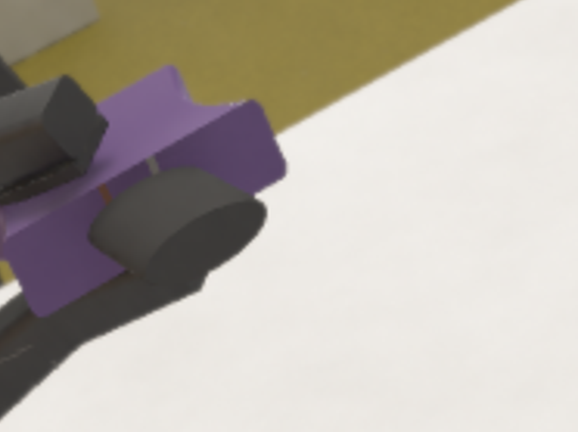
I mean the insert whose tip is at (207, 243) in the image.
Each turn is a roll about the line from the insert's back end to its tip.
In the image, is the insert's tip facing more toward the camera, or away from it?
toward
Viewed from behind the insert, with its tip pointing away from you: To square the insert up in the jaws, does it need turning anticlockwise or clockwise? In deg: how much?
16 degrees clockwise
